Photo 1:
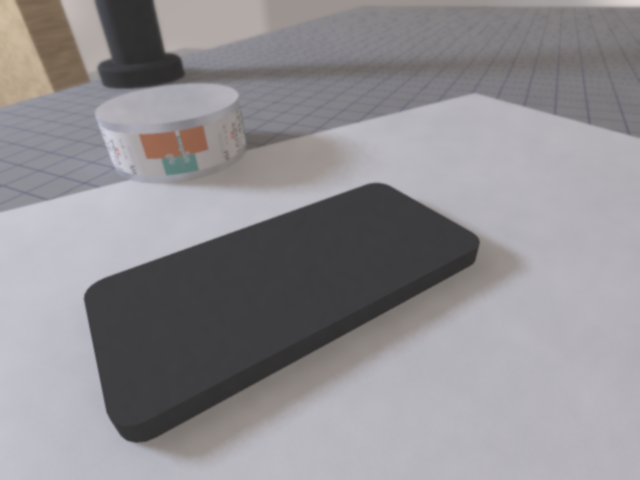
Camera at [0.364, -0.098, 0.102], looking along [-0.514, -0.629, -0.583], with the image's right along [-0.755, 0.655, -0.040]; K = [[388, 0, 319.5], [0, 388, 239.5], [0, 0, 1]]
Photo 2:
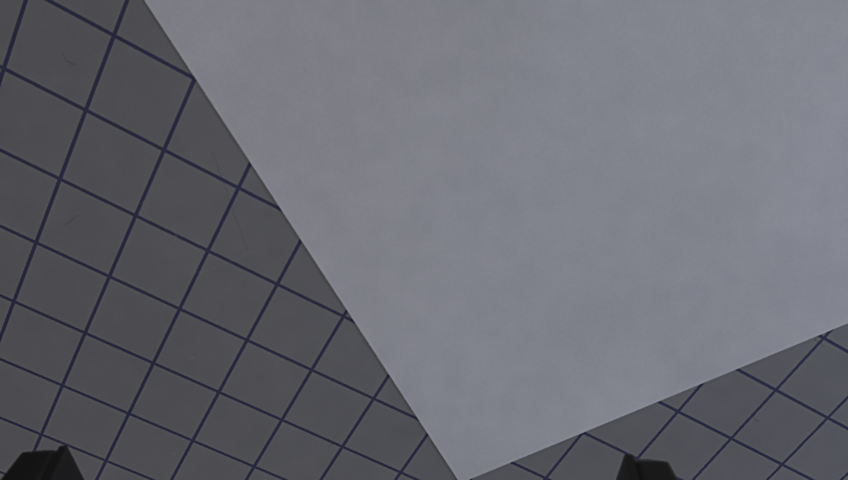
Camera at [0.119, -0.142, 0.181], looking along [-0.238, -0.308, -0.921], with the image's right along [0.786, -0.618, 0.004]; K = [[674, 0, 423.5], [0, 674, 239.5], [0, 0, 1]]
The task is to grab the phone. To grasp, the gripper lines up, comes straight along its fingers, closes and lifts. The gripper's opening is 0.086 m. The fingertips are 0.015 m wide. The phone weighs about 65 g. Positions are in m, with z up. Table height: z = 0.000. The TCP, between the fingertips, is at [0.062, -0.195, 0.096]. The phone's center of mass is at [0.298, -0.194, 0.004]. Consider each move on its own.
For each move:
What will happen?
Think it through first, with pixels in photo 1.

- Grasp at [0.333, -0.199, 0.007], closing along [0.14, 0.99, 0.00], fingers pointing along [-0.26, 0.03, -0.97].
Open fingertips: [171, 244] and [261, 396]
Their height above the table: 0.007 m
Way in: clear.
The fingers overlap it by 0.004 m from their tips.
Width at the pads: 0.067 m
Once gripped, the pads press on it head-on.
Weight: about 65 g
Center of mass: [294, 271]
The pads can hold that.
Answer: It's held firmly, and lifts cleanly.

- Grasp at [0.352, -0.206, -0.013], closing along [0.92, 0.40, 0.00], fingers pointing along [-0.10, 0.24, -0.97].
Open fingertips: [53, 473] and [232, 284]
Their height above the table: -0.013 m
Way in: a finger hits the phone at [208, 241].
Answer: A finger hits the phone on the way in.
